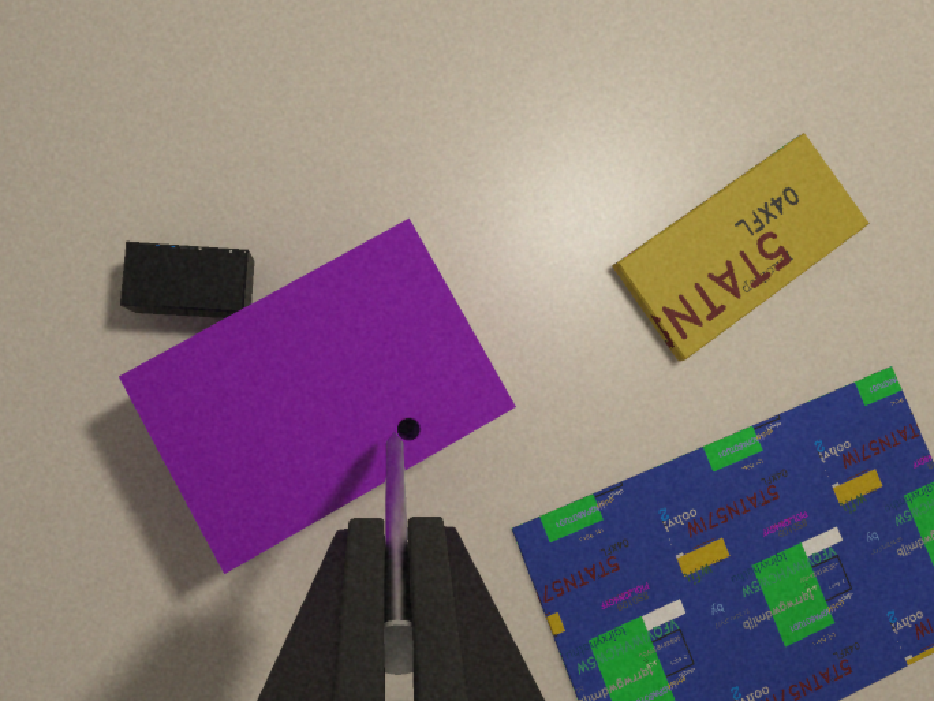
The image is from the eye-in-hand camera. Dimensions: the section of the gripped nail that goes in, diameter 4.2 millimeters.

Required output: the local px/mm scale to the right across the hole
3.9

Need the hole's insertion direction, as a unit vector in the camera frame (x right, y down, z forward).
[-0.04, 0.07, 1.00]

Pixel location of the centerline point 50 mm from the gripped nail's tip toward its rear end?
(396, 567)

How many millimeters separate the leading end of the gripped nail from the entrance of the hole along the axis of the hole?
Unclear from nearly end-on: roughly 0 to 16 mm. A look from the side would help.

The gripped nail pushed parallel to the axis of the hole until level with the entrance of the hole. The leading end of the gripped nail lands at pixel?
(393, 430)

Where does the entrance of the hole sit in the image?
(408, 429)

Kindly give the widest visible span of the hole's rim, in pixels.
23 px

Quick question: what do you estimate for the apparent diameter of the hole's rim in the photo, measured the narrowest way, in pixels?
22 px

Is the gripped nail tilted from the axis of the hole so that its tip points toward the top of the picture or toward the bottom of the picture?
Up

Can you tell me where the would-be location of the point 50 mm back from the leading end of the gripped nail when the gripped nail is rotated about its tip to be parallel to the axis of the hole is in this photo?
(400, 455)

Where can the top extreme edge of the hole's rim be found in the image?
(408, 418)

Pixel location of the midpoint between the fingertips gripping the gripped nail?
(396, 546)

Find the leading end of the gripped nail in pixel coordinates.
(394, 432)

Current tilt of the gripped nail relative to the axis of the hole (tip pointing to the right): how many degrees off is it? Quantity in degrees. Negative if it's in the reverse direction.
1

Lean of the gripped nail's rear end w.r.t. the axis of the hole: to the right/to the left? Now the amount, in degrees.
Left, 1°

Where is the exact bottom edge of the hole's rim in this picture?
(408, 440)

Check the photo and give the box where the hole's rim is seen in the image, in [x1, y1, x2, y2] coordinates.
[397, 418, 419, 440]

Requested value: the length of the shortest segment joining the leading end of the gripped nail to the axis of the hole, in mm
4 mm
